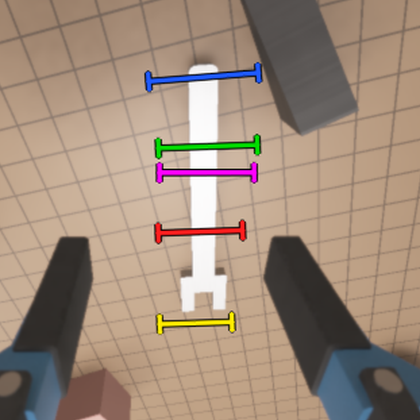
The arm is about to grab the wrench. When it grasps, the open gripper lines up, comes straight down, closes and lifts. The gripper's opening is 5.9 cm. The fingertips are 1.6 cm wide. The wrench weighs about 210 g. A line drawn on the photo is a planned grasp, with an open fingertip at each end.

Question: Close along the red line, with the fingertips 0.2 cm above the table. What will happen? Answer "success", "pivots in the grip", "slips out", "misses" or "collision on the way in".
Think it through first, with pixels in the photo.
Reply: Open fingertips: [158, 233] and [242, 230]
Way in: clear.
The fingers overlap it by 0.7 cm from their tips.
Width at the pads: 1.4 cm
Once gripped, the pads press on it head-on.
Weight: about 210 g
Center of mass: [202, 219], 1.2 cm horizontally from the middle of where it's gripped
The pads can hold that.
Answer: success
